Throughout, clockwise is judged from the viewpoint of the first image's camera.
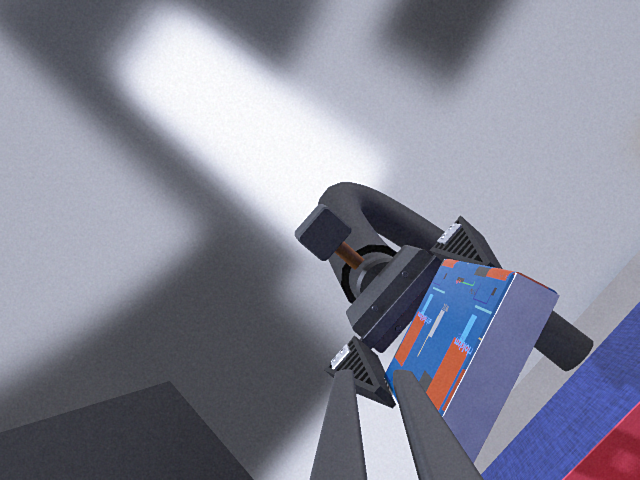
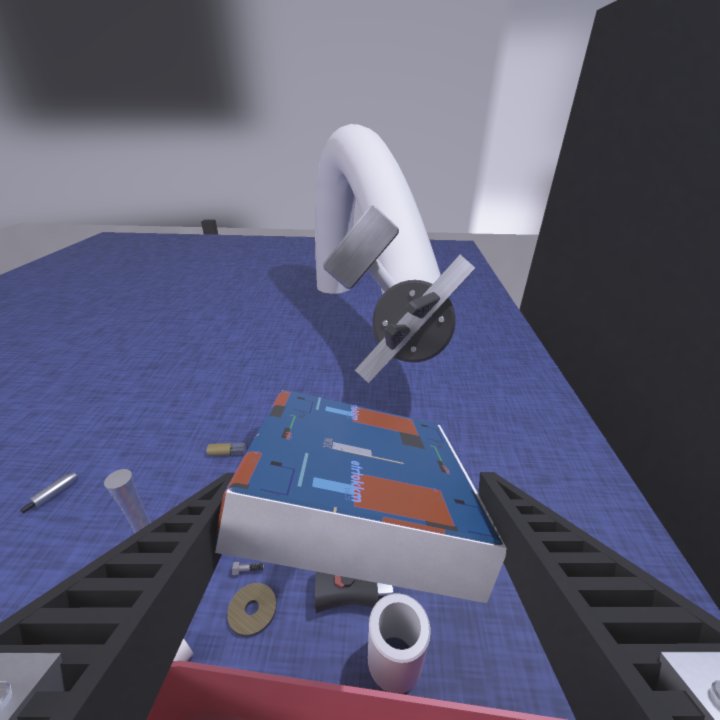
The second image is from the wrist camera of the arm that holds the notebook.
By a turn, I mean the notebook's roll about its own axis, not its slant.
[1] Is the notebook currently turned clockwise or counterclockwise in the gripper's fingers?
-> counterclockwise
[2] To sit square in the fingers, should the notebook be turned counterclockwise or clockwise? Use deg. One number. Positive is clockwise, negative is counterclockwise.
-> +14
